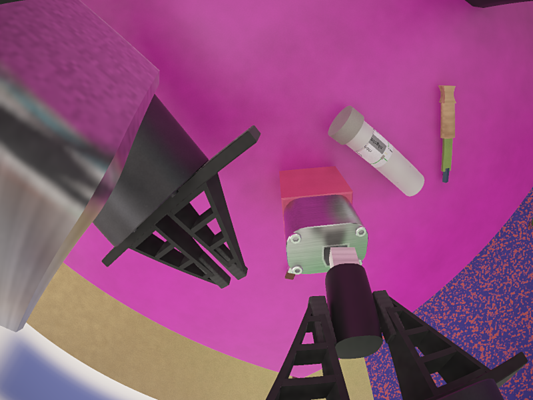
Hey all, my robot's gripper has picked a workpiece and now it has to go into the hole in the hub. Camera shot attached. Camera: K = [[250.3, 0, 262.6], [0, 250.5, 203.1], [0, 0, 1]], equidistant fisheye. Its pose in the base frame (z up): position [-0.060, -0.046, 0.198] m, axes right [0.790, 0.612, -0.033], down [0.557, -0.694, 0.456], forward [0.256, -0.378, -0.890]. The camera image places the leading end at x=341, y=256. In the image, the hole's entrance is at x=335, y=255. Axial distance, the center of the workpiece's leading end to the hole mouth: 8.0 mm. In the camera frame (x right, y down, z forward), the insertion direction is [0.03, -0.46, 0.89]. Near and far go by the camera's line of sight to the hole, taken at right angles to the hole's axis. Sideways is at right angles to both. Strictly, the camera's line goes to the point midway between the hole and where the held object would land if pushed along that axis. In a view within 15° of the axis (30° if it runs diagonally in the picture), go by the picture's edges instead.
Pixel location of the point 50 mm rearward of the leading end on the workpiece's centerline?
x=356, y=337
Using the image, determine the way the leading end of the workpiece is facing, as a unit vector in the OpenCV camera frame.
[0.11, -0.48, 0.87]
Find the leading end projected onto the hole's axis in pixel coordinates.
x=338, y=264
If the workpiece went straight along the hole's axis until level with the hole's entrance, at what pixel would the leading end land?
x=337, y=247
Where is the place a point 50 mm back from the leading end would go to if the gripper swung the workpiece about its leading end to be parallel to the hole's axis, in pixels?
x=365, y=335
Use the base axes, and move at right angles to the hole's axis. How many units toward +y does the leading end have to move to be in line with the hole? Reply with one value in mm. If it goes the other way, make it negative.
-4.9
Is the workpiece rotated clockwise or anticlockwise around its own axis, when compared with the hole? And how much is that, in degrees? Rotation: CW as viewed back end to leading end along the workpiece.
clockwise, 4.2°
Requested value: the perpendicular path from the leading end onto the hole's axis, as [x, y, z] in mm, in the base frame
[3.2, -4.9, 0.0]
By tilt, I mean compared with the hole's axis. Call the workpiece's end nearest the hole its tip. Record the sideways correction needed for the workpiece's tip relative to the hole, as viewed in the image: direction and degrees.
Left, 4.4°
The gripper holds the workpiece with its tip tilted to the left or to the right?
The tip is tilted to the right.
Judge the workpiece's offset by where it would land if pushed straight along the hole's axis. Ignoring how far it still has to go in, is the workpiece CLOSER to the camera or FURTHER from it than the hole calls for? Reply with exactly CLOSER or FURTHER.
CLOSER
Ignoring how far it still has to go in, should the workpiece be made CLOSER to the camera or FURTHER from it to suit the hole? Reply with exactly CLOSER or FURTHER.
FURTHER
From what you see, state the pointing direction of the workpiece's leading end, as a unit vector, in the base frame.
[0.04, 0.07, -1.00]
